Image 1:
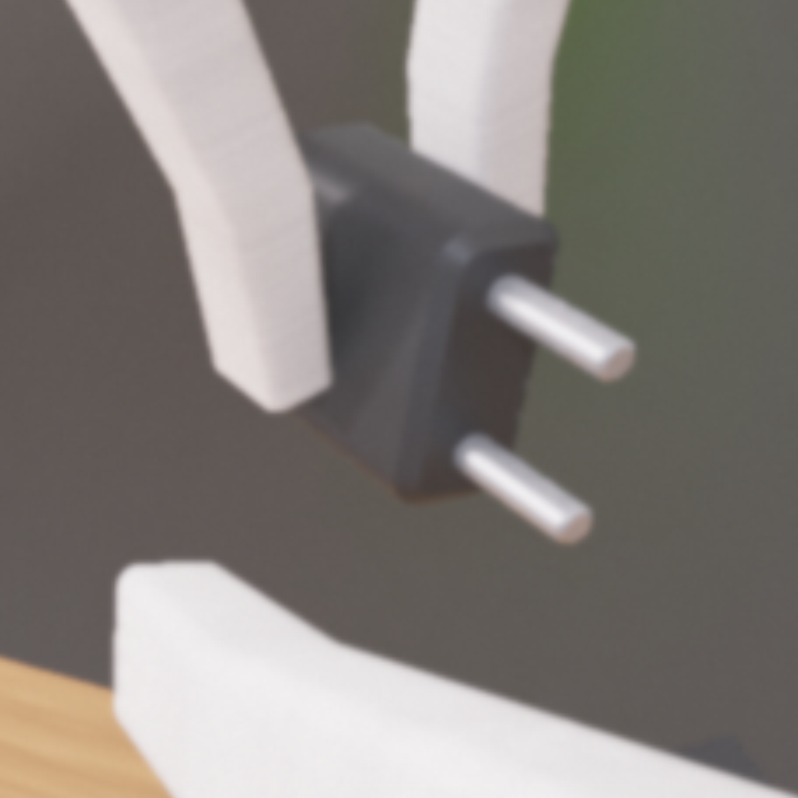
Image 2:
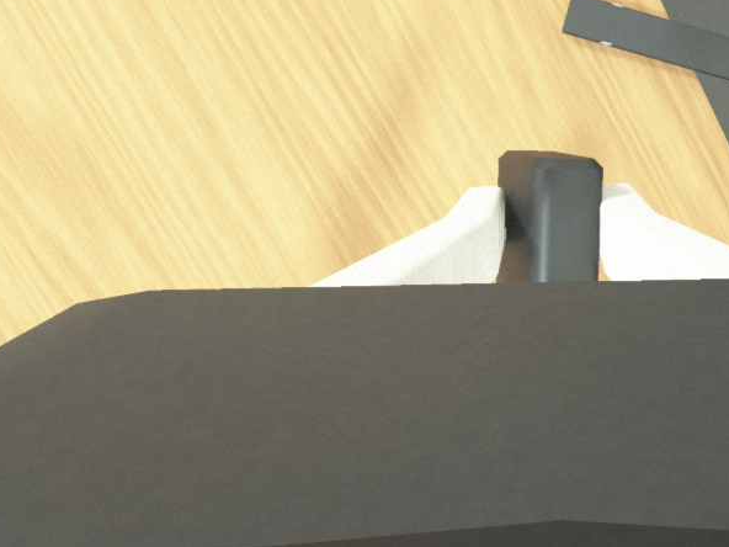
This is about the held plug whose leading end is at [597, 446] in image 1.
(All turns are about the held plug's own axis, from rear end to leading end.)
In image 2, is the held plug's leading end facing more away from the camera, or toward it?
Away

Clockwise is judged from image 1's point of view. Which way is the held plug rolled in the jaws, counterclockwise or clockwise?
Clockwise

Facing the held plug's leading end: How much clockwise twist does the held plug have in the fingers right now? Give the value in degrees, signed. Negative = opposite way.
19

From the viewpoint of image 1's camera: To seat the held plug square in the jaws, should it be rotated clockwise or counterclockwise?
Counterclockwise

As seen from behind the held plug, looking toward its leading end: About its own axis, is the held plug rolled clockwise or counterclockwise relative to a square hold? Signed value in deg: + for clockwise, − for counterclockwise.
-19
